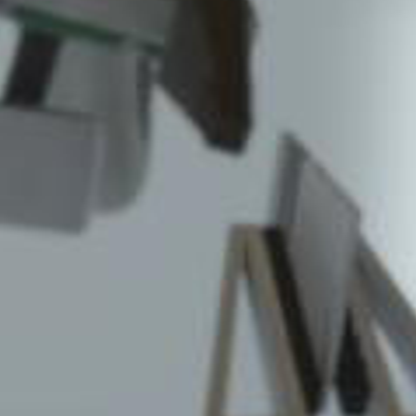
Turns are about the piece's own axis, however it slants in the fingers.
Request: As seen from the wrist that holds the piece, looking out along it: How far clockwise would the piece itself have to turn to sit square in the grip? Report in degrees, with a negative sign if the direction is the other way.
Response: -8.7
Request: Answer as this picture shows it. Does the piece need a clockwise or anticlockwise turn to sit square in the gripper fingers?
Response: Anticlockwise
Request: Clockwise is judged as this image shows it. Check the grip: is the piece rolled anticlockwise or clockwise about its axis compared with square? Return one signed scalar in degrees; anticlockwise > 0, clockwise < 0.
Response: -8.7
